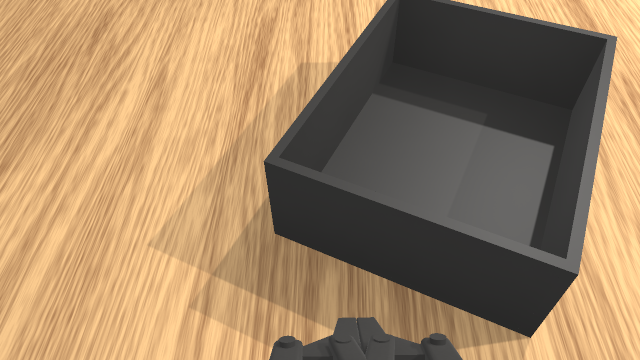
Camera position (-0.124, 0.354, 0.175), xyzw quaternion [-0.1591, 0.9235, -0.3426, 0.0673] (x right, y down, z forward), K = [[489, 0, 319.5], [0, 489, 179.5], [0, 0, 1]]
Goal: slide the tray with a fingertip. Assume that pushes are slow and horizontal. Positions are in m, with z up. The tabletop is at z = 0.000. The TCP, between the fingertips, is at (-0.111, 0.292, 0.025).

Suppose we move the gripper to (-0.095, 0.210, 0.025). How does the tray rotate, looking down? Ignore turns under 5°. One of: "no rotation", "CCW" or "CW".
CW

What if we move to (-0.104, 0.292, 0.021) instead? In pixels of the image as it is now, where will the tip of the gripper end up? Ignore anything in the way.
(335, 338)

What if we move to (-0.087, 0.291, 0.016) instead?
(288, 324)

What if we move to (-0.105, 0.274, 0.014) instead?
(353, 300)

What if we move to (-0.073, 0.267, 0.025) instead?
(275, 243)
